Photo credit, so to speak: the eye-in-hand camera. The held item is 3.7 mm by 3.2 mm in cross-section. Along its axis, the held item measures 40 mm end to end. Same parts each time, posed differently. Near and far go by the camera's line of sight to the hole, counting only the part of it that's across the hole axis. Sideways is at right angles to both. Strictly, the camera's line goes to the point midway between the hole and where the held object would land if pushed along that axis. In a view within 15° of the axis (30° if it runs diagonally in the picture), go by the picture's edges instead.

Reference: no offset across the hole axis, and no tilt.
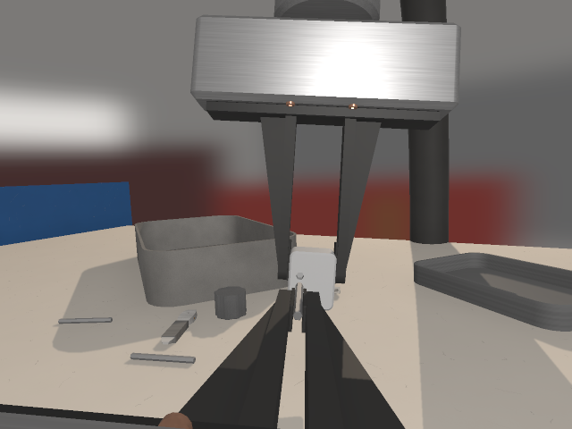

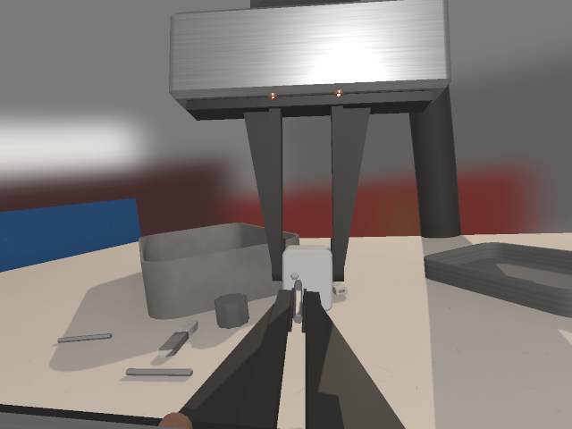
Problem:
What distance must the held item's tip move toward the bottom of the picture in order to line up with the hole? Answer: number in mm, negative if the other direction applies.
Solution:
-1.7
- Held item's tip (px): (298, 282)

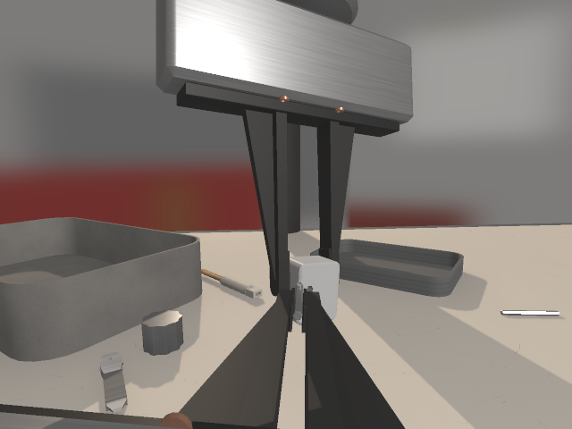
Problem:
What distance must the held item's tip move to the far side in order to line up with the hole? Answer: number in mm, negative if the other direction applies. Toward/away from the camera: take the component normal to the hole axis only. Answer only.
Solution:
7.2
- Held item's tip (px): (299, 285)

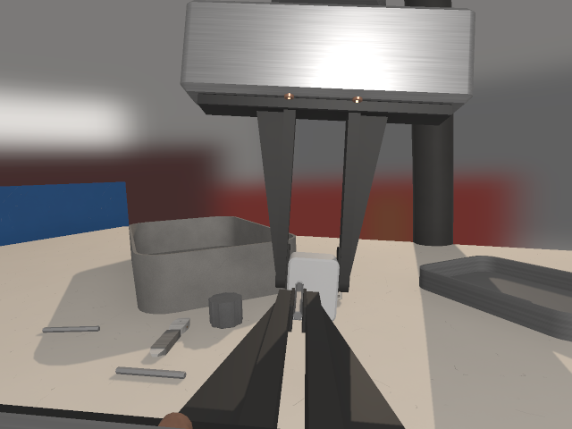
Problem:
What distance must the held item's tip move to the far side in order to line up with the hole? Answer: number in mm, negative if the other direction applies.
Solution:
0.0
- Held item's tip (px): (299, 285)

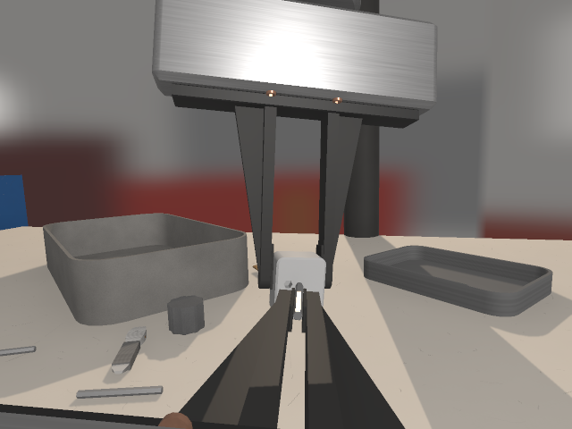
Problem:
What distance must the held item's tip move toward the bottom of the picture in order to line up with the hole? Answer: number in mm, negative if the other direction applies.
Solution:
-0.3
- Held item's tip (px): (299, 285)

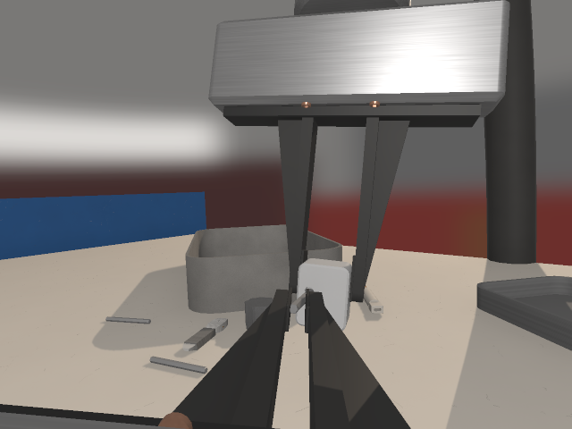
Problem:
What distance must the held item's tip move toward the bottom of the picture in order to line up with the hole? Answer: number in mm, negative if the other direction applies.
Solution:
-0.1
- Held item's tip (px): (310, 292)
